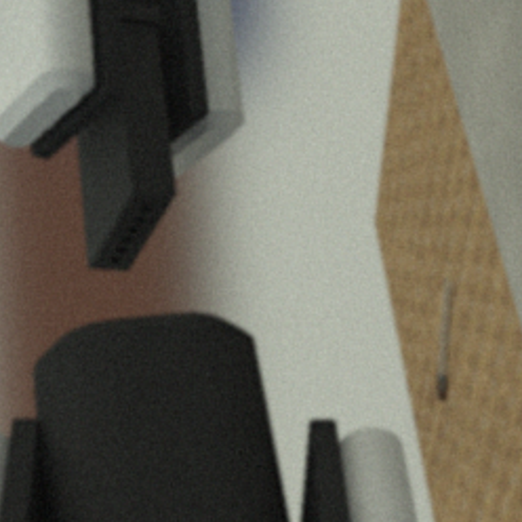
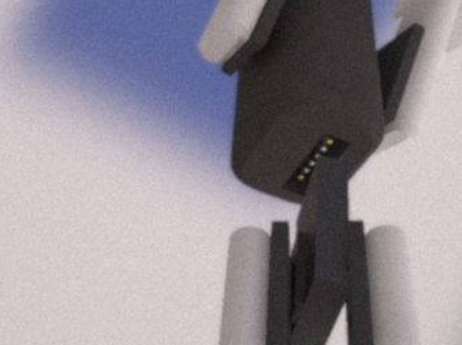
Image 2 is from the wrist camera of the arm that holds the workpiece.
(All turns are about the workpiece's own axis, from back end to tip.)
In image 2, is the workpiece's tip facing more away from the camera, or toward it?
Away

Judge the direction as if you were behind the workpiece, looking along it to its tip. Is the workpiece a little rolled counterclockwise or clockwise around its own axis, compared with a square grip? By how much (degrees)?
Clockwise, 14°

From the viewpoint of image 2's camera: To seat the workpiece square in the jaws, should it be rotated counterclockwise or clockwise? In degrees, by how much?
Counterclockwise, 14°

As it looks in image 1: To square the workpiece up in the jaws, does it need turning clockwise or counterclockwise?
Clockwise

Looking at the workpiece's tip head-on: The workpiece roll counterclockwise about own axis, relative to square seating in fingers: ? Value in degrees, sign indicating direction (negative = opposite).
14

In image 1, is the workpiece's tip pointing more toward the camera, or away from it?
Toward
